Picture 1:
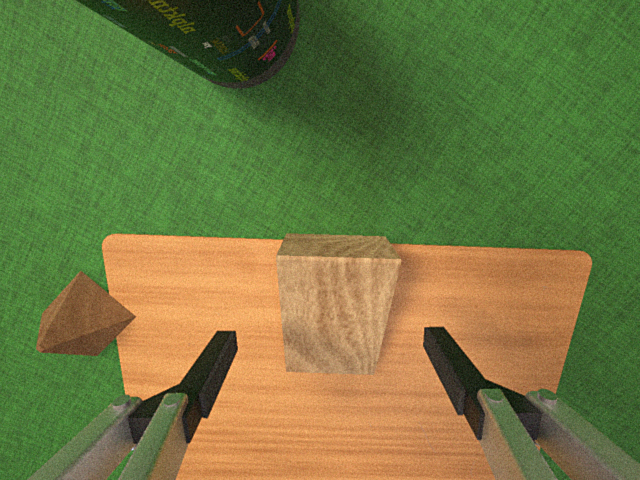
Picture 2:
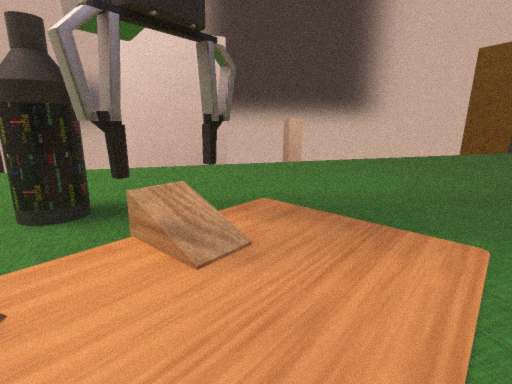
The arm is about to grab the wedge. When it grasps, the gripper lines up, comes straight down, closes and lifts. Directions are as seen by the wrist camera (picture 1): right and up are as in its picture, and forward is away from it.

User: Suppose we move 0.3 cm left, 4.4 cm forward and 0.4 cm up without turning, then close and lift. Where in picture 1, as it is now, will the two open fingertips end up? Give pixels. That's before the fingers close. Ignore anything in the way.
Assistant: [253, 307] and [392, 304]

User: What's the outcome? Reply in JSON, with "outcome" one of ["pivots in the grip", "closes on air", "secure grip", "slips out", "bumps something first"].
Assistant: {"outcome": "secure grip"}

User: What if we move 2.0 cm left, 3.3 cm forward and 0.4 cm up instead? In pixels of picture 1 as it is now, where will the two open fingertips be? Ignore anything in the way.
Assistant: [215, 312] and [364, 309]

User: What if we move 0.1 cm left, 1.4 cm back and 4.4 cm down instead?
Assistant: [223, 467] and [431, 465]
